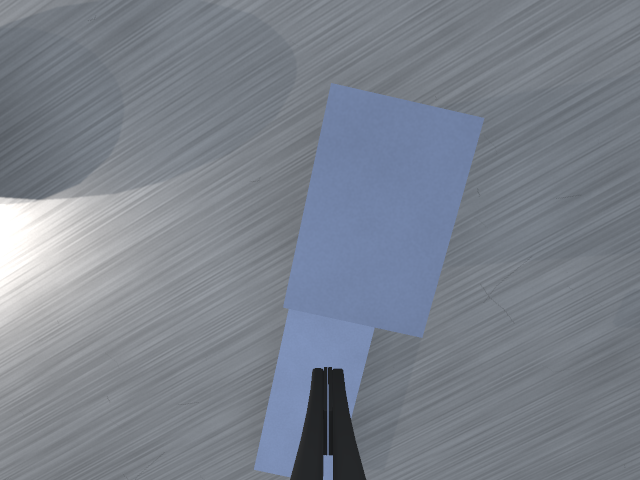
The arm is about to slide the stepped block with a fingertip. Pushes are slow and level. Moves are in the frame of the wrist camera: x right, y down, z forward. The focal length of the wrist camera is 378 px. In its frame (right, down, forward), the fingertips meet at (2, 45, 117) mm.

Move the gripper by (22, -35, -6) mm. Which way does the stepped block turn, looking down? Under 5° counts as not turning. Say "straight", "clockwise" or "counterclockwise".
counterclockwise

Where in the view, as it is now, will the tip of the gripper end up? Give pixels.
(404, 274)

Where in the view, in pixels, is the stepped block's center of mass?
(352, 251)
